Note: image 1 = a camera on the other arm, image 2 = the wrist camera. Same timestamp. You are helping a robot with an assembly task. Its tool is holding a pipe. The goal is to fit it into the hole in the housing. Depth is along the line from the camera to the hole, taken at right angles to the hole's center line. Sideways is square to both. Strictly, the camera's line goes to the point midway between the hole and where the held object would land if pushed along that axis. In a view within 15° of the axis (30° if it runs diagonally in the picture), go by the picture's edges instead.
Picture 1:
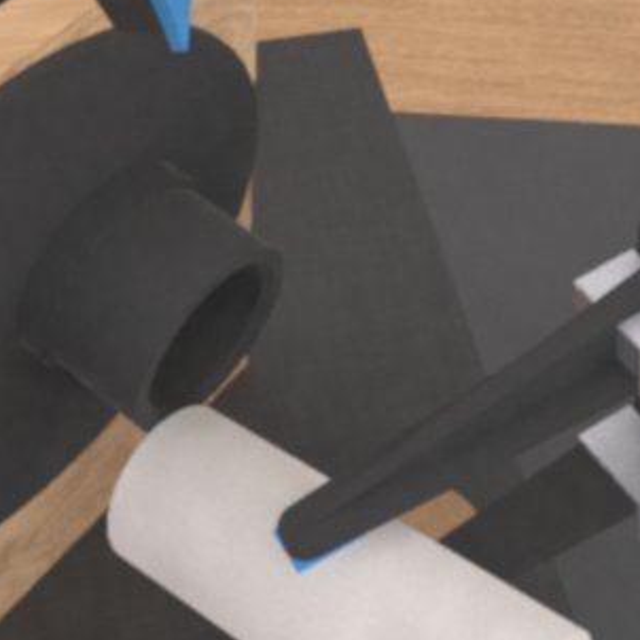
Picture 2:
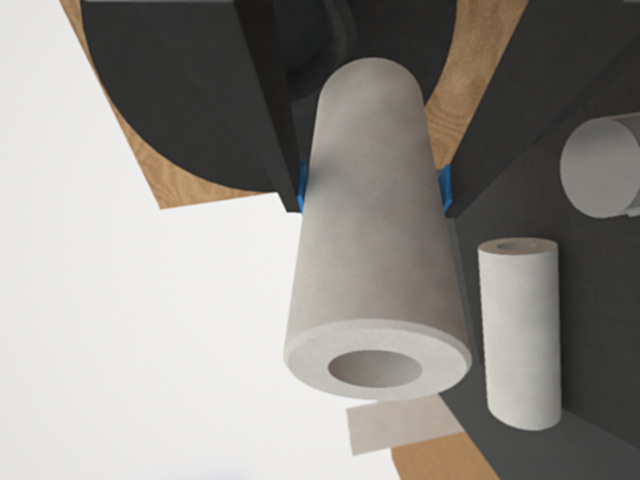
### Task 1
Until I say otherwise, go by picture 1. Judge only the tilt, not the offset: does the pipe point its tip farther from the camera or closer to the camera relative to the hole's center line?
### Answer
farther
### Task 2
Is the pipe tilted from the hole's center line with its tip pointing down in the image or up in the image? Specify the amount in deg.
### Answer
down, 6 degrees
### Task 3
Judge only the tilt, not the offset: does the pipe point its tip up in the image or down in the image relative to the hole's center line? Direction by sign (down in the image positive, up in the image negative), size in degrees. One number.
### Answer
+6
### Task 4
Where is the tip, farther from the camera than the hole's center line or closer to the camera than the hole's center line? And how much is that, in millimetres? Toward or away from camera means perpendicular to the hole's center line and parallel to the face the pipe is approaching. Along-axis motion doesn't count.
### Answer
farther, 20.8 mm
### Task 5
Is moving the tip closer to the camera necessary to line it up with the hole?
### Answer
yes
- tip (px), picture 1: [169, 482]
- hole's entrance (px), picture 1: [213, 341]
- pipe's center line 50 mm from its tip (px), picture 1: [333, 589]
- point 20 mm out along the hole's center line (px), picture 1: [279, 391]
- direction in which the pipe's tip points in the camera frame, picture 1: [-0.78, -0.31, 0.54]
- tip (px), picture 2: [369, 109]
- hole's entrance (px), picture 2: [283, 52]
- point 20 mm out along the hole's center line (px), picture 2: [291, 81]
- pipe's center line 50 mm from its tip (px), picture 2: [371, 199]
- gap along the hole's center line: 5.7 mm
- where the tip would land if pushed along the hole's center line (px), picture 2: [365, 101]
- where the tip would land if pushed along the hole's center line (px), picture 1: [151, 467]
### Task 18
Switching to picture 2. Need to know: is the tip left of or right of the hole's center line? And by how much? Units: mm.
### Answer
right, 20.6 mm
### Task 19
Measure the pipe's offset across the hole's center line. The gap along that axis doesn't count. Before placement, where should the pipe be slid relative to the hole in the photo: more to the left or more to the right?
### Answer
It should be slid more to the left.
